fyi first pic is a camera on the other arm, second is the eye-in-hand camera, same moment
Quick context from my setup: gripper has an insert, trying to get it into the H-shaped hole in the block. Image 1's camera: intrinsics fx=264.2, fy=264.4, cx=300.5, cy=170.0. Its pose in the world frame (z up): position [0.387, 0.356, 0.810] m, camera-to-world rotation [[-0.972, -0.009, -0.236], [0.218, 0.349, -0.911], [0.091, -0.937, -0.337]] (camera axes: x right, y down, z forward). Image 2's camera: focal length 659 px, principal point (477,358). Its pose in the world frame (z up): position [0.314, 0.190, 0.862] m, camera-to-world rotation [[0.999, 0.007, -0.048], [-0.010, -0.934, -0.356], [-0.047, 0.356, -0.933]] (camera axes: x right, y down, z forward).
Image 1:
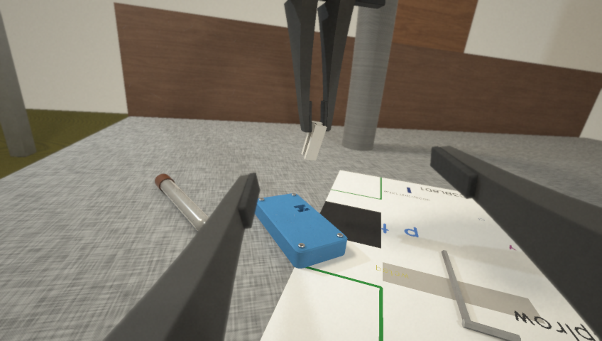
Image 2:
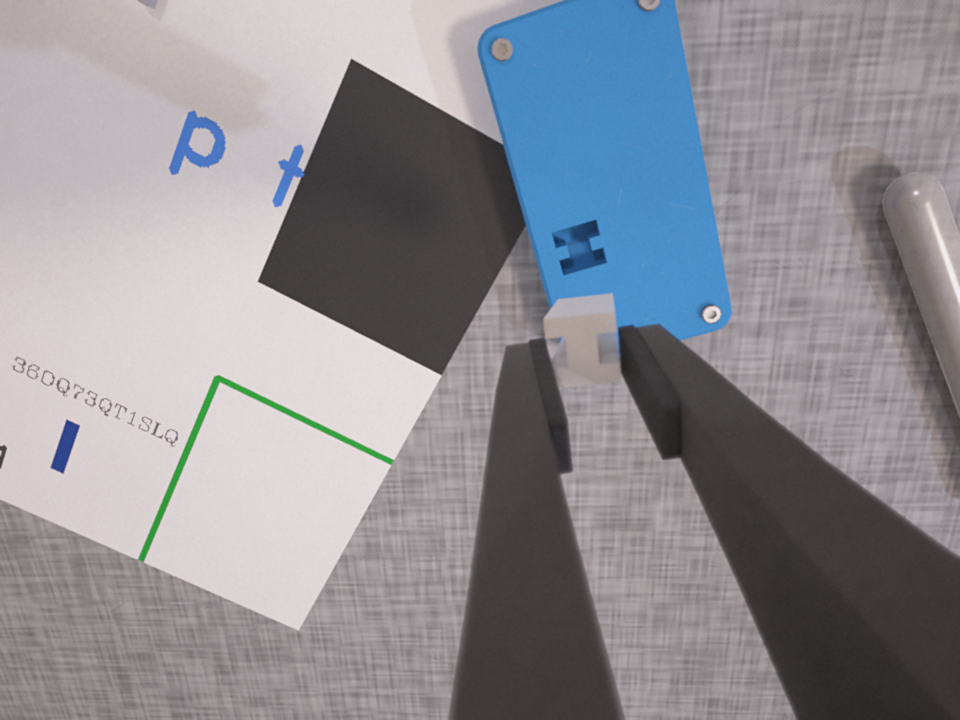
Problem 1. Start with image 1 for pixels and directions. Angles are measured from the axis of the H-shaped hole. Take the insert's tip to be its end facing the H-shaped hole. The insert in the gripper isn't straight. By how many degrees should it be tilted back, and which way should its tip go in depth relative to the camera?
8°, tip toward the camera
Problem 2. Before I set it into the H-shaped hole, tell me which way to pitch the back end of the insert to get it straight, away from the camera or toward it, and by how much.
Away from the camera by 8°
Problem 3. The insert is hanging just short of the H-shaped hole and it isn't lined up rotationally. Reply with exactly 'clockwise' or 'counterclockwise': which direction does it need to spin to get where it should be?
counterclockwise
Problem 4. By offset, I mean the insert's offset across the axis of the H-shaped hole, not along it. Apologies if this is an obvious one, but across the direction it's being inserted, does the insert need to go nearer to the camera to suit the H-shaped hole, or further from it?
nearer
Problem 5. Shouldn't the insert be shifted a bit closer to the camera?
Yes
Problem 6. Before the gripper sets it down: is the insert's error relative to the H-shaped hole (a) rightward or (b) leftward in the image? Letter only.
a
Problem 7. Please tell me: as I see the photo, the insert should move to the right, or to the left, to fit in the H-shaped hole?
To the left
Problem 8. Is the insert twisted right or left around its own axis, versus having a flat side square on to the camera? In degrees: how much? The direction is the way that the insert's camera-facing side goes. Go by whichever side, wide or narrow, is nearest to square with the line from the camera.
Hard to tell from this view: somewhere between 11 degrees right and 50 degrees right. I'd look again from closer, or from another side.
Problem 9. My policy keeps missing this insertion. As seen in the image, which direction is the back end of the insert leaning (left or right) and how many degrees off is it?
Right, 11 degrees
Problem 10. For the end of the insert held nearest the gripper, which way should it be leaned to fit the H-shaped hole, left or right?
left
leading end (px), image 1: (308,157)
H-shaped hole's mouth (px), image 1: (301,208)
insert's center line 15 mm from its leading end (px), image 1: (313,140)
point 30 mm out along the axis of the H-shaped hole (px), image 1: (305,176)
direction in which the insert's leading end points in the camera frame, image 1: [-0.26, 0.85, 0.46]
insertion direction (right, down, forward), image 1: [-0.09, 0.94, 0.34]
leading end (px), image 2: (587,323)
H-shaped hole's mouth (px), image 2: (579,247)
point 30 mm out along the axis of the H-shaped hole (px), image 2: (593,277)
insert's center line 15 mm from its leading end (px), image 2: (585,335)
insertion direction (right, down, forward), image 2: [0.05, -0.36, 0.93]
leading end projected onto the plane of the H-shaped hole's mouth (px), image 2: (568,267)
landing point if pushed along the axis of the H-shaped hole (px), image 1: (303,205)
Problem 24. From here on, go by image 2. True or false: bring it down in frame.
False
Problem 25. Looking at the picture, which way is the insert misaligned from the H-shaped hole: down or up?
Down
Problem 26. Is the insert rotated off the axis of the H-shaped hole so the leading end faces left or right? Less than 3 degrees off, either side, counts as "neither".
right
